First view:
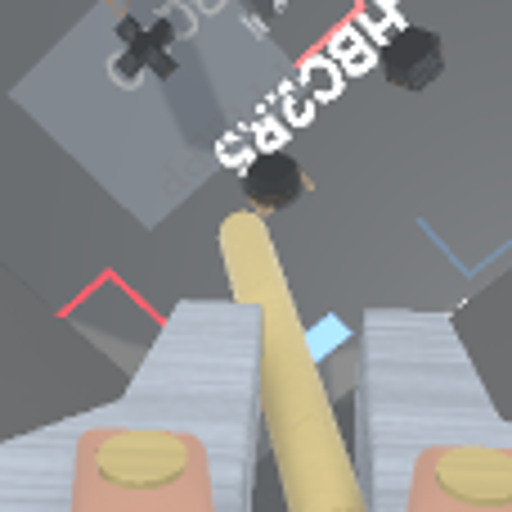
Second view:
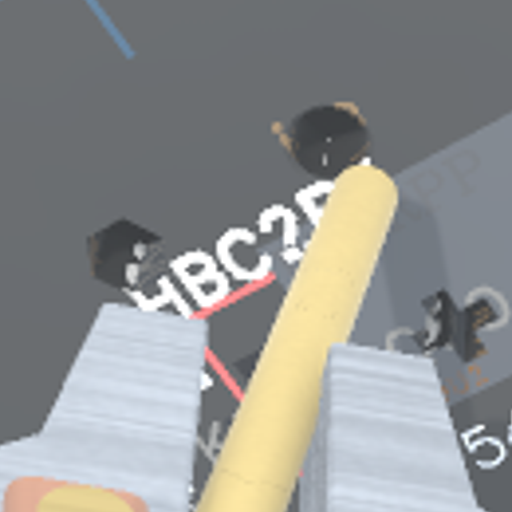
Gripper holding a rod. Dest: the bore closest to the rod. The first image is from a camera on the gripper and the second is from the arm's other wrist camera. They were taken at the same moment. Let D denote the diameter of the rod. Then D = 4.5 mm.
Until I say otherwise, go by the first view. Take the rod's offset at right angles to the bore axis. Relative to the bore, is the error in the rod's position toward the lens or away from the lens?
Away from the lens

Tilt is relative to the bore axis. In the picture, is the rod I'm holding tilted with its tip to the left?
Yes

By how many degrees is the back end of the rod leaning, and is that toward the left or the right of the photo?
6.9°, toward the right.

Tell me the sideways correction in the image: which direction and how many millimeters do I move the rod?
Right, 2.9 mm
